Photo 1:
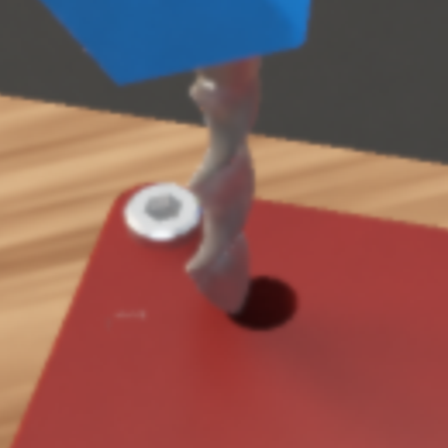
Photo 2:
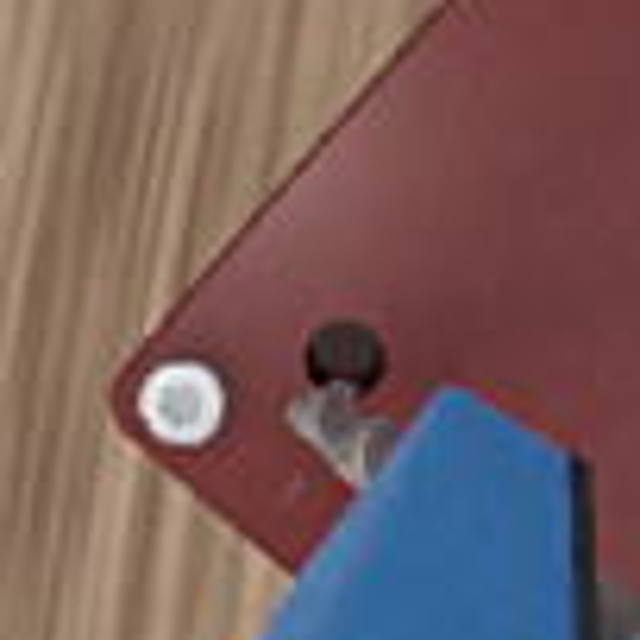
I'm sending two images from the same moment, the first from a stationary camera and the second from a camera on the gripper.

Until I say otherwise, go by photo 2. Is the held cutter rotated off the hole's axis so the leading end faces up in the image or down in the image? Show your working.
Leading end at (320, 403)
10 mm back along its center line: (349, 429)
If it were straight, that would be at (317, 422)
The difference has a component of 7.0 px down in the image
At about 13.62 px/mm, that's 7.0 / 13.62 = 0.5 mm
Its back end leans asin(0.5 / 10) = 3° that way, so its leading end points up in the image
Answer: Up
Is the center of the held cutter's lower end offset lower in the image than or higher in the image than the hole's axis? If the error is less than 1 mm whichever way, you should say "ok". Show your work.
Leading end at (320, 403), hole at (345, 360)
Gap along the axis ≈ 1.4 mm
Pushed straight in, it lands at (320, 401)
Its miss has a component of 40.3 px down in the image
Scale that way ≈ 12.51 px/mm
Offset = 40.3 / 12.51 = 3.2 mm
Answer: Lower
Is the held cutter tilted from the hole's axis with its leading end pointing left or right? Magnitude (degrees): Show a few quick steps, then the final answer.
Leading end at (320, 403)
10 mm back along its center line: (349, 429)
If it were straight, that would be at (317, 422)
The difference has a component of 31.6 px right
At about 13.68 px/mm, that's 31.6 / 13.68 = 2.3 mm
Its back end leans asin(2.3 / 10) = 13° that way, so its leading end points left
Answer: Left, 13°
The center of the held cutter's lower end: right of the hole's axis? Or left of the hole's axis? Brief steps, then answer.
Leading end at (320, 403), hole at (345, 360)
Gap along the axis ≈ 1.4 mm
Pushed straight in, it lands at (320, 401)
Its miss has a component of 25.3 px left
Scale that way ≈ 12.49 px/mm
Offset = 25.3 / 12.49 = 2.0 mm
Answer: Left
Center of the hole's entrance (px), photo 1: (261, 303)
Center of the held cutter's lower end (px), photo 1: (217, 290)
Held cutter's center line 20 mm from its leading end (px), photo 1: (222, 169)
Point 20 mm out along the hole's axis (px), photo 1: (254, 139)
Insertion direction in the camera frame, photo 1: [-0.04, 0.78, 0.63]
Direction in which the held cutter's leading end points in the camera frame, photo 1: [-0.12, 0.61, 0.78]
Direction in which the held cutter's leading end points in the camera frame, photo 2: [-0.37, -0.01, 0.93]
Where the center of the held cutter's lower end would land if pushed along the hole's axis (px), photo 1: (217, 301)
